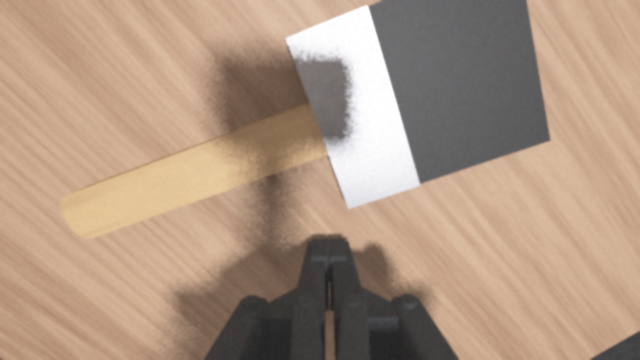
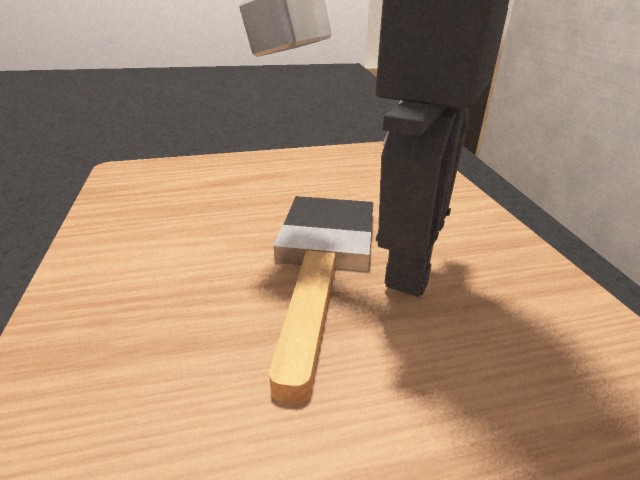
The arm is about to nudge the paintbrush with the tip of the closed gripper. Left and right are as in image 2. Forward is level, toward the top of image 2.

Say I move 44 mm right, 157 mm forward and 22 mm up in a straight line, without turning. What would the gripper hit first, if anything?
Nothing
